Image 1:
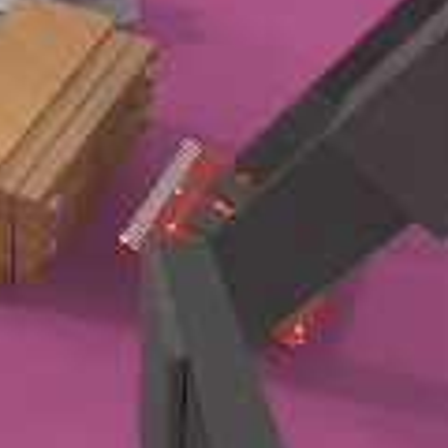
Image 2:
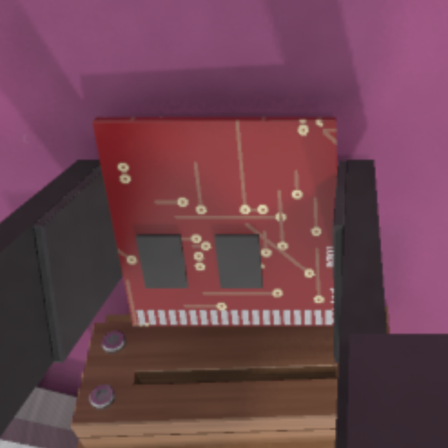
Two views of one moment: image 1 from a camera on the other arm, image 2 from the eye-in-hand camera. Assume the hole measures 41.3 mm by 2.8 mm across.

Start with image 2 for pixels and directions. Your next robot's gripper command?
Swing the grasped part's back end 5.5° to the left and 17.3° nearer to the camera, pivoting on its leading end. Shift the grasped part 2.5 mm to the left and 3.1 mm nearer to the camera. Then slide it straight in.
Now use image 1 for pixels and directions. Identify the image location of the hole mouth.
[100, 152]
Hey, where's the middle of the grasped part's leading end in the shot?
[153, 187]
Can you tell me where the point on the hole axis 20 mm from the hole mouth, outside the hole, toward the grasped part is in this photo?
[184, 179]
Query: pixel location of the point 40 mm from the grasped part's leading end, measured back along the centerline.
[309, 285]
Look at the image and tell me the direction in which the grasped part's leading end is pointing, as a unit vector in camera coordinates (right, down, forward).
[-0.84, -0.53, 0.06]
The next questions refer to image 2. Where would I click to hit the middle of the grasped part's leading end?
[236, 323]
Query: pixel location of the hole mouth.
[236, 374]
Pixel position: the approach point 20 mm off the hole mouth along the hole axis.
[222, 323]
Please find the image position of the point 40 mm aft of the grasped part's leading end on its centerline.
[216, 139]
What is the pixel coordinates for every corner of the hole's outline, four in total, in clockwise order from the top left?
[135, 371], [336, 365], [336, 377], [133, 384]
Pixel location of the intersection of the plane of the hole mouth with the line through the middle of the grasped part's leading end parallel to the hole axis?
[244, 358]
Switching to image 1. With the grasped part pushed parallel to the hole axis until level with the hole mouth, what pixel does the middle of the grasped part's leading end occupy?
[96, 169]
